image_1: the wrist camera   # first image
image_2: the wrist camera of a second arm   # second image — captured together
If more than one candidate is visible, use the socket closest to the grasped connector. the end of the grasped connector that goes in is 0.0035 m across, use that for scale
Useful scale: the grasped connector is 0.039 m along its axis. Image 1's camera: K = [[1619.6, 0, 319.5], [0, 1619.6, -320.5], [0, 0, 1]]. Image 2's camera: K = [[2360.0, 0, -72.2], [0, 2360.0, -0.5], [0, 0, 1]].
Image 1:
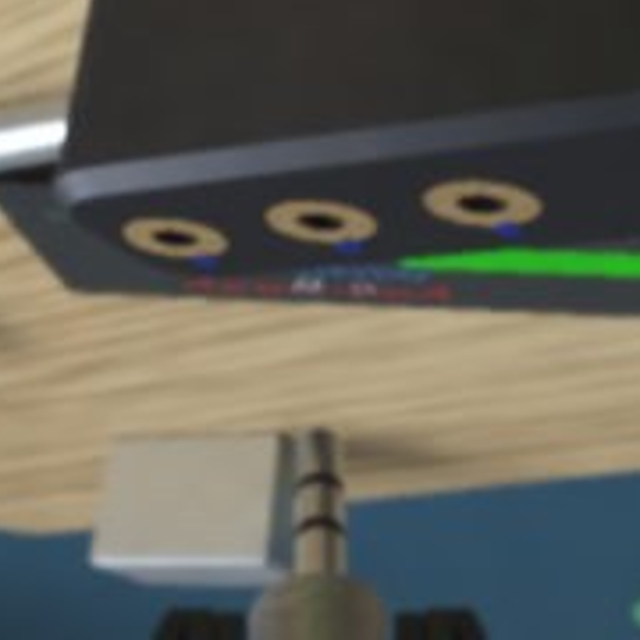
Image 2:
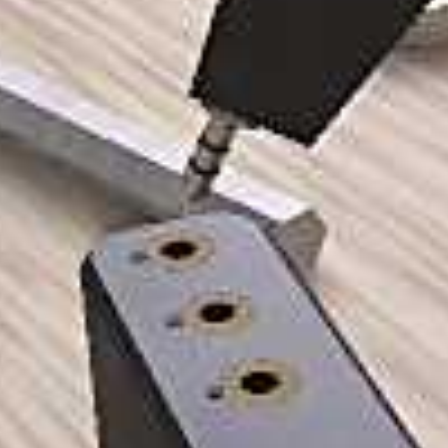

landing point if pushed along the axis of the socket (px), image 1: [338, 229]
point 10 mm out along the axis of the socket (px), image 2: [210, 235]
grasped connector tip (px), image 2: [190, 194]

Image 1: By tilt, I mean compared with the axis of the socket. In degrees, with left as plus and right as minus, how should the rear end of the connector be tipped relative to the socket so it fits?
+4°

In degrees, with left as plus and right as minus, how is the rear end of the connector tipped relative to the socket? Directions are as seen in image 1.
-4°
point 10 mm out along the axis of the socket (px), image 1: [309, 349]
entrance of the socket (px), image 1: [321, 221]

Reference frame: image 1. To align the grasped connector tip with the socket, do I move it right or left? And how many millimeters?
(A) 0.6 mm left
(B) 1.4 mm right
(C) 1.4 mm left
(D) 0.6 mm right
C

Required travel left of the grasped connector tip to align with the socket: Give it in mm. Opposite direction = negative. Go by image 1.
+1.4
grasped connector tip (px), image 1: [319, 438]

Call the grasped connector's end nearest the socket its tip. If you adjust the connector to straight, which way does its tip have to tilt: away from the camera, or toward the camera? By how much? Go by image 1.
Toward the camera, 26 degrees

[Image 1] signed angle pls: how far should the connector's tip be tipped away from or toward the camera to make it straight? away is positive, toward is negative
-26°

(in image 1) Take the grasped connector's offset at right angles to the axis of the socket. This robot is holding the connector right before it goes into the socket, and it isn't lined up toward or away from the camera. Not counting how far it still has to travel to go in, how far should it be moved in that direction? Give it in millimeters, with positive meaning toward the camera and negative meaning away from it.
+1.5 mm
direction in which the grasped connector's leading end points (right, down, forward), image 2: [-0.27, 0.76, 0.59]
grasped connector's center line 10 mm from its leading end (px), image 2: [222, 126]
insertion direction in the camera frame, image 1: [0.09, -0.79, 0.61]
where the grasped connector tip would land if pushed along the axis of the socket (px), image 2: [201, 319]
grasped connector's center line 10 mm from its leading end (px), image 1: [319, 561]
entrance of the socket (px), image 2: [217, 313]

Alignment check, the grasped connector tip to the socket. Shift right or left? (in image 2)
right

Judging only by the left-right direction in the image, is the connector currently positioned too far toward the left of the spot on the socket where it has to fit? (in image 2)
Yes

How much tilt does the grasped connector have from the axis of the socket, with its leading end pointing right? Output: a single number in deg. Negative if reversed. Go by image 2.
-23
